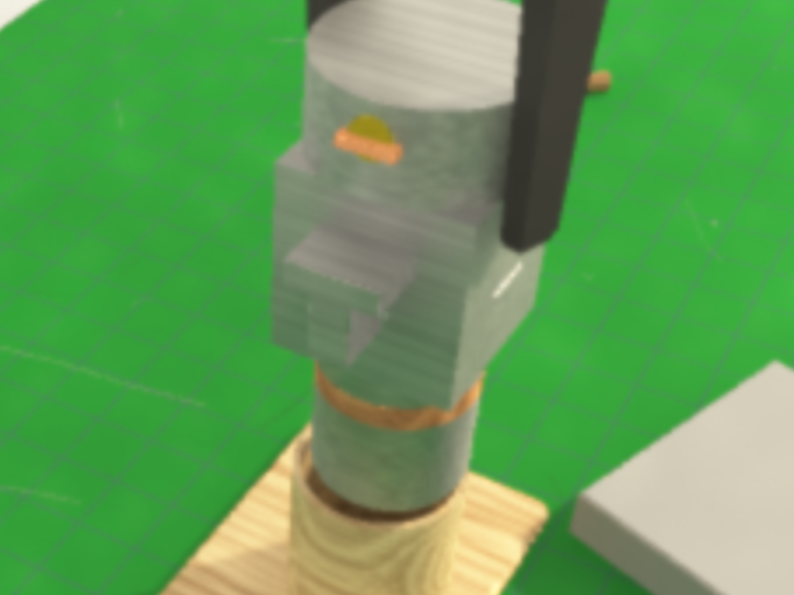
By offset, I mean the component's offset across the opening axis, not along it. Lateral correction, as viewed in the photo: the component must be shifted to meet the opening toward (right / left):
Left
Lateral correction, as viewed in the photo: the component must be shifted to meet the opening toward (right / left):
Left
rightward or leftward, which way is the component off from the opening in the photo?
rightward
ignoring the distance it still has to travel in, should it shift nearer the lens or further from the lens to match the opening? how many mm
further from the lens, 2 mm
